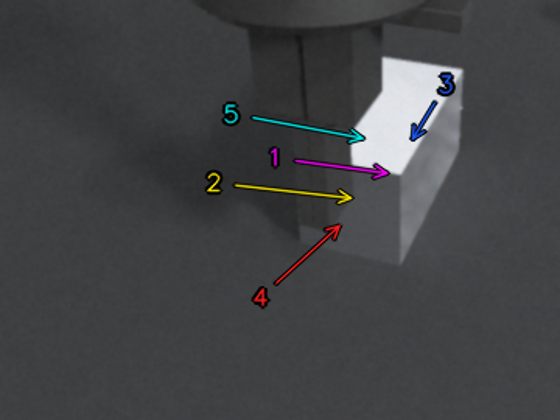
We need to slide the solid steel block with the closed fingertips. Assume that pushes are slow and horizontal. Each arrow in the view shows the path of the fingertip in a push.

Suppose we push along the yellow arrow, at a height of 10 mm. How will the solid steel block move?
It slides, and turns counterclockwise by about 20° (seen from above).
